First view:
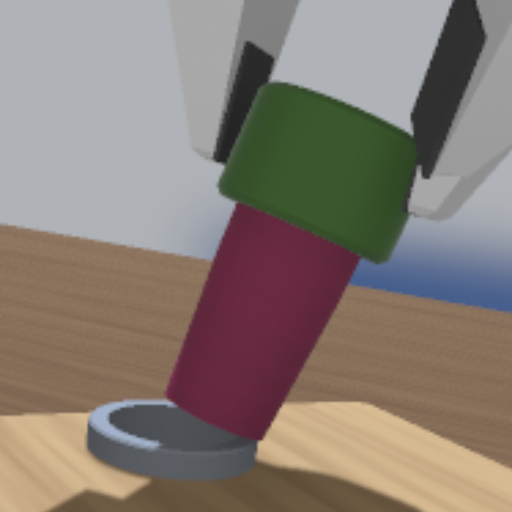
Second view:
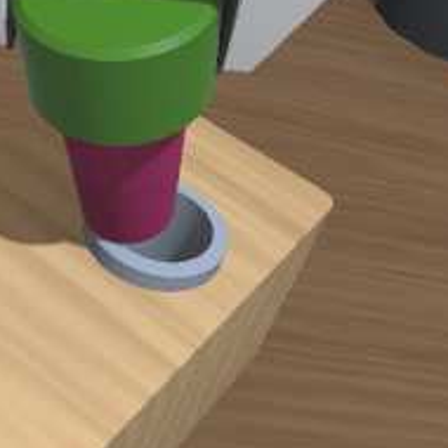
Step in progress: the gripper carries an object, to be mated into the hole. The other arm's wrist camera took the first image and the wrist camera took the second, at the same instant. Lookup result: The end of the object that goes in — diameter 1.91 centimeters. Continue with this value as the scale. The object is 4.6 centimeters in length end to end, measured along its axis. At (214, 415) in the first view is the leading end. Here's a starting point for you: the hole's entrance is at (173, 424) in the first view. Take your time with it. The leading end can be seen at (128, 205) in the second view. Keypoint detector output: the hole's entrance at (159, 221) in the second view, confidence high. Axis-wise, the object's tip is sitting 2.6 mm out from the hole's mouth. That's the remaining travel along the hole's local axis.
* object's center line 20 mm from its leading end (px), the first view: (271, 290)
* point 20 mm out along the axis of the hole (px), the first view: (189, 291)
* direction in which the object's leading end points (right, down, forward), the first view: [-0.40, 0.91, 0.13]
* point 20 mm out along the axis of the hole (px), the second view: (189, 130)
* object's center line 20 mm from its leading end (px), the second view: (124, 126)
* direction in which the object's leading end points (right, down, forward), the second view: [0.02, 0.60, 0.80]
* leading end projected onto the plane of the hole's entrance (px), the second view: (125, 217)
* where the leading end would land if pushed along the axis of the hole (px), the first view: (211, 432)
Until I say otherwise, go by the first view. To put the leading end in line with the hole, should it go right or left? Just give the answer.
left
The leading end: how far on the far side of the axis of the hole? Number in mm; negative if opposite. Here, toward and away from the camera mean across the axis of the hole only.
-2.0
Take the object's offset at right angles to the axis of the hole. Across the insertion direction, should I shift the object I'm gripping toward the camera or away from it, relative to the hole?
I should shift it away from the camera.
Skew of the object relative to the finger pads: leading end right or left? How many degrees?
left, 7.1°
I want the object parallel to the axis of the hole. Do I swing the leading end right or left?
right
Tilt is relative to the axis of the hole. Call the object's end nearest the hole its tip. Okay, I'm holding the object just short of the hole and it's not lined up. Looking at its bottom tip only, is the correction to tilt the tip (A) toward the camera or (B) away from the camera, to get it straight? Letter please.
B
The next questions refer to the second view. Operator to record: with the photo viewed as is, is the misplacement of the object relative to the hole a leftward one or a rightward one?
Leftward
